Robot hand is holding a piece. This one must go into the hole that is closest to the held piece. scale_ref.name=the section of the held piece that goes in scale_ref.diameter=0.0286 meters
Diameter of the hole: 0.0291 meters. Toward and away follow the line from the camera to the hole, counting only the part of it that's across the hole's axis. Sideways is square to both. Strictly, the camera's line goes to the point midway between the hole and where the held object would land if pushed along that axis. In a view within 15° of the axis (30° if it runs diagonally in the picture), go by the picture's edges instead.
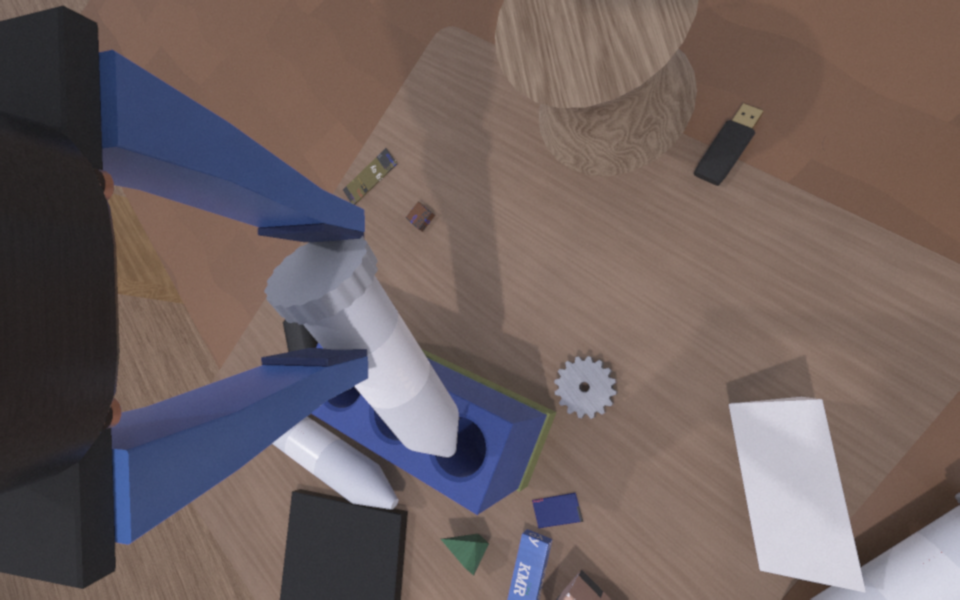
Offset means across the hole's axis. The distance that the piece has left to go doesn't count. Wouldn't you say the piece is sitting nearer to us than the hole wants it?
No
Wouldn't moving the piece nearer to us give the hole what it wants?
Yes
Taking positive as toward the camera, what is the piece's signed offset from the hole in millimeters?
-1.3 mm
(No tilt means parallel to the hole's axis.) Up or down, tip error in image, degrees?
Down 33°
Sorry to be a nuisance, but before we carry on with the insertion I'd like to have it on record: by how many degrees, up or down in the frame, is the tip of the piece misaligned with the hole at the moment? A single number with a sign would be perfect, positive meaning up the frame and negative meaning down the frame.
-33°
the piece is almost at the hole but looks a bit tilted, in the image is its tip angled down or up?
its tip is angled down.
